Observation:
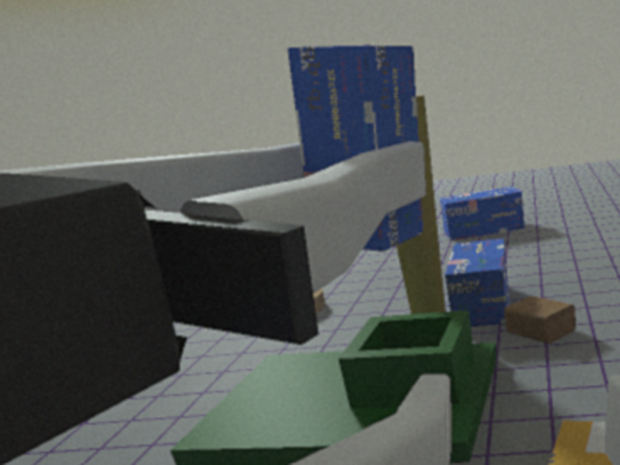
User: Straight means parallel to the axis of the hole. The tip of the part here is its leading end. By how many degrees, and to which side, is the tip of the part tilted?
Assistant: 6° to the left
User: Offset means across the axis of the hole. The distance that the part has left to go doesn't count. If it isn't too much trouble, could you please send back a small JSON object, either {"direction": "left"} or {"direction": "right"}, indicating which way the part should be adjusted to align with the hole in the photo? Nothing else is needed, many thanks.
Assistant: {"direction": "right"}
